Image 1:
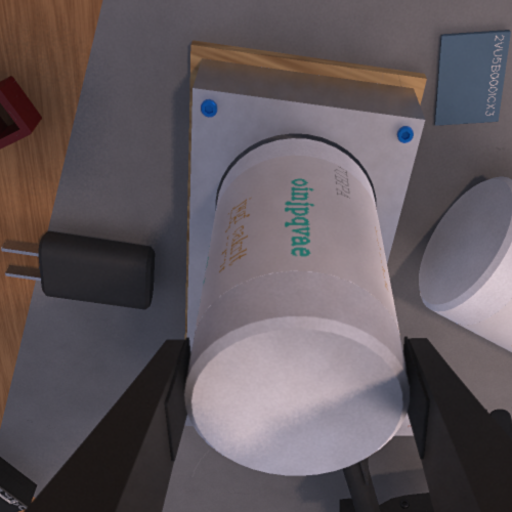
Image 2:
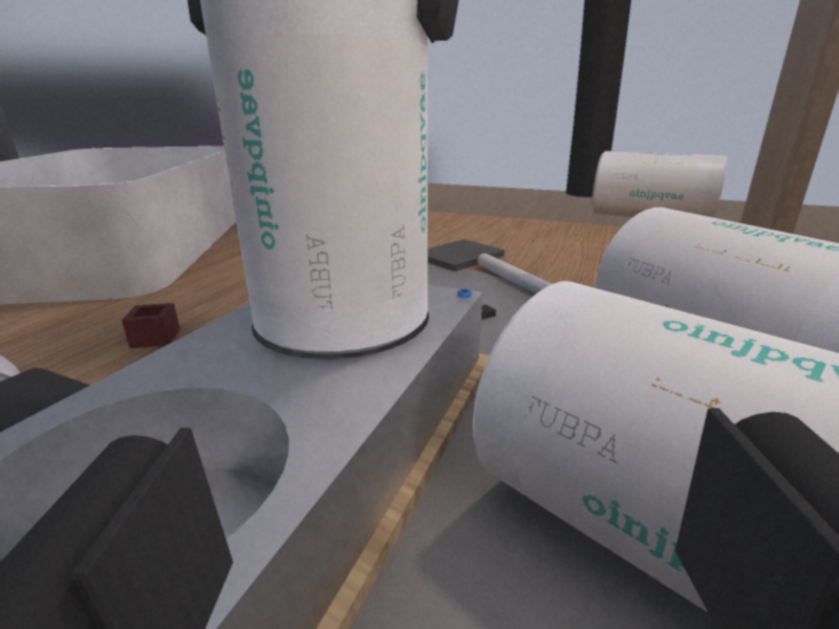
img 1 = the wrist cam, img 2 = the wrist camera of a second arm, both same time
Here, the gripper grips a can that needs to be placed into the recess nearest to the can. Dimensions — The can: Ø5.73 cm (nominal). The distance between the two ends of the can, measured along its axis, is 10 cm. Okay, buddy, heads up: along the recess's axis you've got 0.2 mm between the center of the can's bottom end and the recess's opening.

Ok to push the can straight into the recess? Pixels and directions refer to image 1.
Yes. It's lined up and straight, so slide it straight in.
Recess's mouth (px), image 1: (296, 212)
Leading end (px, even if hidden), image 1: (296, 212)
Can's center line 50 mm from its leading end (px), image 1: (296, 293)
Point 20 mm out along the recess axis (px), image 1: (296, 241)
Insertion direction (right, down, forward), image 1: [-0.02, -0.68, 0.74]
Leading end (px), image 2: (342, 316)
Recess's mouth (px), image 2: (342, 316)
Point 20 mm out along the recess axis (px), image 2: (338, 259)
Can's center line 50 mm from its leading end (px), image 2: (330, 162)
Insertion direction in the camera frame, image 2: [0.01, 0.91, 0.41]
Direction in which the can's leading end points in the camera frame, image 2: [0.01, 0.91, 0.41]
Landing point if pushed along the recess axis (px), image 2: (342, 316)
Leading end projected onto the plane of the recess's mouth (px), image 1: (296, 212)
